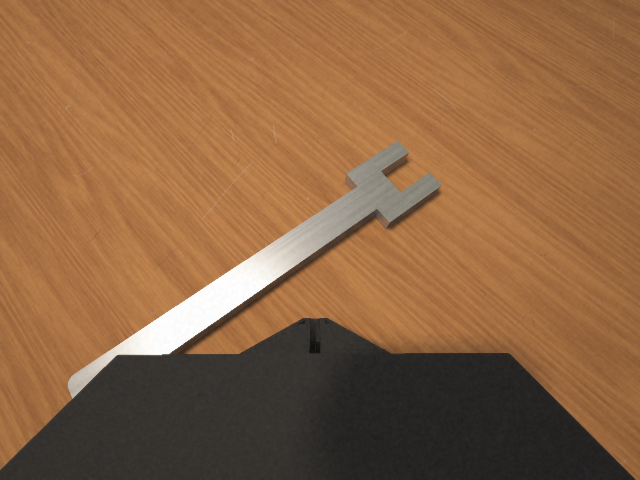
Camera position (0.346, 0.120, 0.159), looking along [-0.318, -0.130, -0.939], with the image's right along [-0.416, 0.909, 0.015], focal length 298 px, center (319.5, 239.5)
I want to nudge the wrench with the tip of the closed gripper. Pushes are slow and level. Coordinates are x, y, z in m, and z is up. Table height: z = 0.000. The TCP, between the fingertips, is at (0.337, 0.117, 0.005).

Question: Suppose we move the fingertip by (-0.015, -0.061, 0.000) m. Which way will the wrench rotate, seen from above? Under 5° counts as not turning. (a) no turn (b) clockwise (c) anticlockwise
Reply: b

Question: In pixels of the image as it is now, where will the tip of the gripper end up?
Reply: (224, 252)
